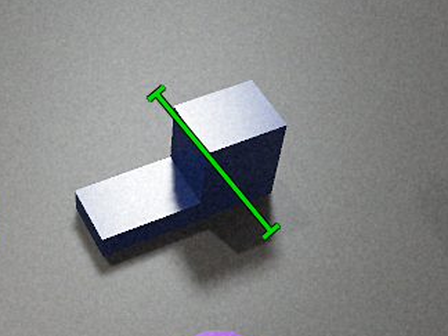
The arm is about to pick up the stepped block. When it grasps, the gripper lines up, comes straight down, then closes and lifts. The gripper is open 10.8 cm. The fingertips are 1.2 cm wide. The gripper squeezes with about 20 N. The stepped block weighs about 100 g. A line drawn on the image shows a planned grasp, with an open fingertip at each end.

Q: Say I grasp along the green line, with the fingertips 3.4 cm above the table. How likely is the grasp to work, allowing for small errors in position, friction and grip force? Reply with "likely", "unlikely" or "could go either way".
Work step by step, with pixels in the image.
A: Open fingertips: [156, 93] and [270, 231]
Way in: clear.
The fingers overlap it by 2.0 cm from their tips.
Width at the pads: 3.5 cm
Once gripped, the pads press on it head-on.
Weight: about 100 g
Center of mass: [202, 165], 0.1 cm horizontally from the middle of where it's gripped
The pads can hold that.
Answer: likely
